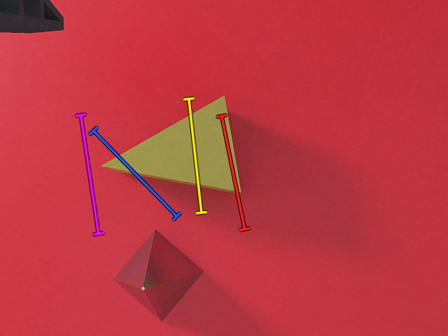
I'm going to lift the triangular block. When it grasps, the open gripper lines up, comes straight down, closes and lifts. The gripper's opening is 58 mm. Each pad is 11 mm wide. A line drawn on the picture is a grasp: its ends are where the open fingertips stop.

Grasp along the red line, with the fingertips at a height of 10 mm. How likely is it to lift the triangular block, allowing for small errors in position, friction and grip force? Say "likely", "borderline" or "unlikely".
unlikely
